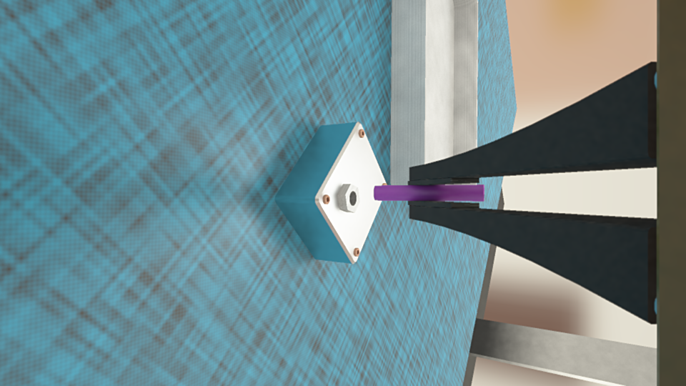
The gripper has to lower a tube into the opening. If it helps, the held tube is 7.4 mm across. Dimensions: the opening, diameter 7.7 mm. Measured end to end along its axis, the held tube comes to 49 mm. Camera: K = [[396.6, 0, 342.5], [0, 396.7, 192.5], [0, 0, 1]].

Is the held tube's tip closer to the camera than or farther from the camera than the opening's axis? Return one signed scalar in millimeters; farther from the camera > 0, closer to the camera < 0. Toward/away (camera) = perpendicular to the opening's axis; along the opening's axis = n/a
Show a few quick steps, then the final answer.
Tip at (375, 193), opening at (353, 198)
Gap along the axis ≈ 14.6 mm
Pushed straight in, it lands at (349, 192)
Its miss has a component of 3.8 px closer to the camera
Scale that way ≈ 0.99 px/mm
Offset = 3.8 / 0.99 = 3.8 mm
Final answer: -3.8
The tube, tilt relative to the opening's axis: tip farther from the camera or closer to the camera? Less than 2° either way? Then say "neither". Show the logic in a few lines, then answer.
If it were straight, the tube would be seen about 64° from end-on
It's seen about 73° from end-on
Its tail end leans 73 - 64 = 9° farther from the camera, so its tip points closer to the camera
Final answer: closer
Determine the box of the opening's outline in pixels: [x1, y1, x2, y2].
[349, 190, 356, 205]
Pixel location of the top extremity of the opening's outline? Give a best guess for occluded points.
(353, 190)
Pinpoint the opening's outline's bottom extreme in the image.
(352, 206)
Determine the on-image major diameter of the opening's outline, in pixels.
15 px
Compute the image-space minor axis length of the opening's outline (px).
7 px
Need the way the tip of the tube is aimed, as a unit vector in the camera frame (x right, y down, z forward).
[-0.93, 0.00, 0.37]
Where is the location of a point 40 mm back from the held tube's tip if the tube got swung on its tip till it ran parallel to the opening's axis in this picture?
(459, 193)
